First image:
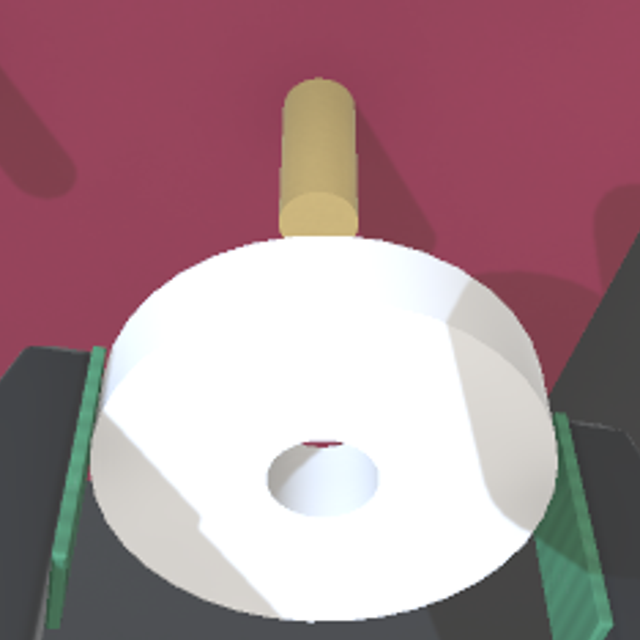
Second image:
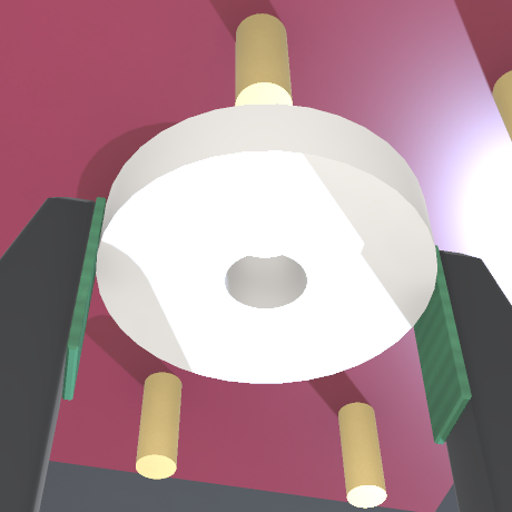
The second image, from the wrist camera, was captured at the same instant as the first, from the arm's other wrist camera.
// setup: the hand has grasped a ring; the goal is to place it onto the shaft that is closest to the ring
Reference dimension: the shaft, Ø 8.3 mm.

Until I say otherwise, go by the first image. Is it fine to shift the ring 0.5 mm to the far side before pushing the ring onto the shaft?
No. Tilt the ring's tail end 3 degrees to the far side, pivoting on its leading end. Then make that move, and push it straight on.
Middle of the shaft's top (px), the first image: [318, 223]
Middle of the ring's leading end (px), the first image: [322, 410]
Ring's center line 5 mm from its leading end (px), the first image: [322, 451]
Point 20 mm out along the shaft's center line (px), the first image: [317, 362]
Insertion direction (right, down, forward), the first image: [0.02, -0.68, 0.74]
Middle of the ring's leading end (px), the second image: [265, 230]
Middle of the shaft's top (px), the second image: [263, 106]
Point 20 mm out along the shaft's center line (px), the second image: [267, 194]
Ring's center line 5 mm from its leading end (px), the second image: [265, 261]
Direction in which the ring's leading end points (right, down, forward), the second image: [0.01, -0.64, 0.77]
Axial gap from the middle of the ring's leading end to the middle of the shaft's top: 26.3 mm
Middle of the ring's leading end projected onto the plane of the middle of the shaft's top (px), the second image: [260, 110]
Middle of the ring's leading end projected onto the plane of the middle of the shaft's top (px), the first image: [322, 219]
